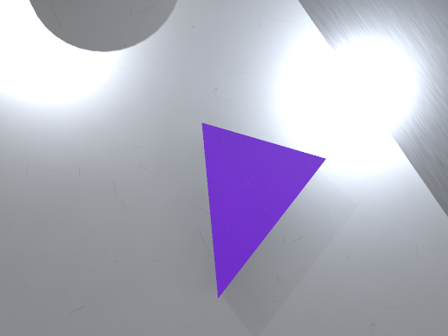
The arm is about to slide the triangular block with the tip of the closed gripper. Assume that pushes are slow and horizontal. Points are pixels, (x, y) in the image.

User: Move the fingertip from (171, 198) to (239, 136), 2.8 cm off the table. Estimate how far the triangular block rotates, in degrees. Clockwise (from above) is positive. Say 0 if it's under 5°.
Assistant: 29
